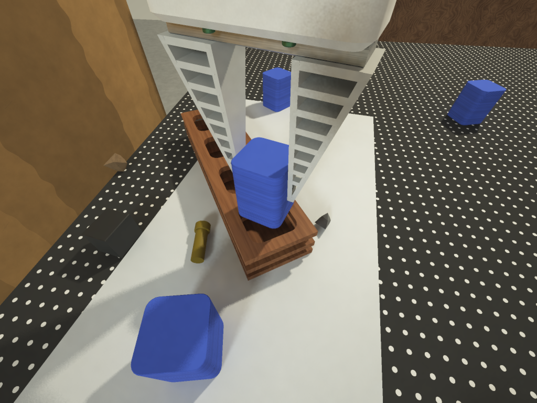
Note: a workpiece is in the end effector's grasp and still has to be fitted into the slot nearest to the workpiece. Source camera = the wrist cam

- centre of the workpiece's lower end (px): (266, 206)
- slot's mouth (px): (266, 217)
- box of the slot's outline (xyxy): [235, 193, 300, 246]
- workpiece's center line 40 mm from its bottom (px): (266, 166)
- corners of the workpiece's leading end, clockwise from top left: (257, 185), (296, 199), (277, 231), (235, 214)
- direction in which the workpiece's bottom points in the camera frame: [0.00, 0.67, 0.74]
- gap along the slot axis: 8 mm
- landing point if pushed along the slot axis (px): (266, 212)
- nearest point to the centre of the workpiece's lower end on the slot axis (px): (266, 211)
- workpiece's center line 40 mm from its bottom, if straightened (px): (266, 167)

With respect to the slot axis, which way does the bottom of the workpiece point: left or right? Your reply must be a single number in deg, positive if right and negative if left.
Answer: +0.4

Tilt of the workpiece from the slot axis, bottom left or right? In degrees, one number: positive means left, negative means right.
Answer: -0.4

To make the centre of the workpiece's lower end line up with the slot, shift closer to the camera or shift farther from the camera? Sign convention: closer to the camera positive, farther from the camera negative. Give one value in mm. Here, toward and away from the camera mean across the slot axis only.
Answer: +5

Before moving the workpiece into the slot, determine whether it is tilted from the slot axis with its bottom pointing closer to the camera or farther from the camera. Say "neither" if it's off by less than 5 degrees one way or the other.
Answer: neither

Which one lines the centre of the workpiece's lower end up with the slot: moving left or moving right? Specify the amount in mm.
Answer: 0 mm

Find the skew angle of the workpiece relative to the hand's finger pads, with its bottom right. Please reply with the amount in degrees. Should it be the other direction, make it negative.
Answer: +1.5

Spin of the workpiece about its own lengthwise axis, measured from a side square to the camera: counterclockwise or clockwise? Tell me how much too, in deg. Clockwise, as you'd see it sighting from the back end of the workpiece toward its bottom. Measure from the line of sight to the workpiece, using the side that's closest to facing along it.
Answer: clockwise, 27.5 degrees
